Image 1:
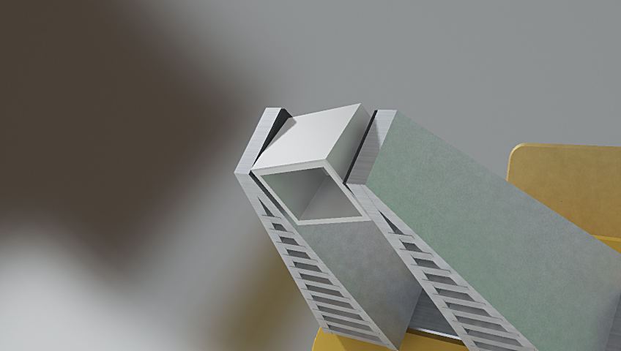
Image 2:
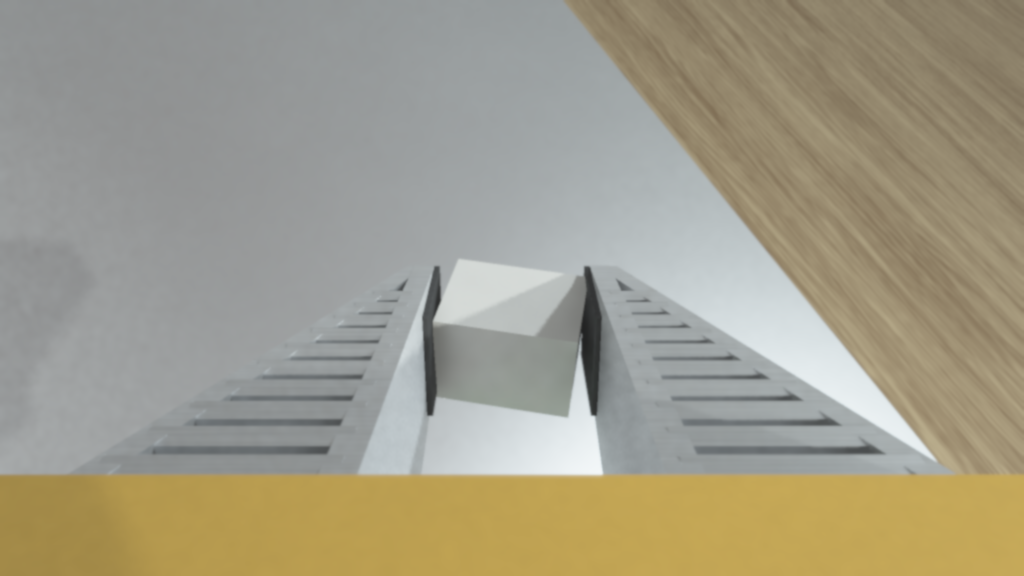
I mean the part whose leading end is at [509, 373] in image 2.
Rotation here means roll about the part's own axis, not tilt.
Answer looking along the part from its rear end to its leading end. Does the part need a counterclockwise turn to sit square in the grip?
Yes
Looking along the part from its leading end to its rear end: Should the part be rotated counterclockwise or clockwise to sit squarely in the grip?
Clockwise
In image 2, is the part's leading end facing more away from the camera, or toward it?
Away
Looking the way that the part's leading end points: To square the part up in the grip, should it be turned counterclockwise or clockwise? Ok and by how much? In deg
Counterclockwise, 9.7°
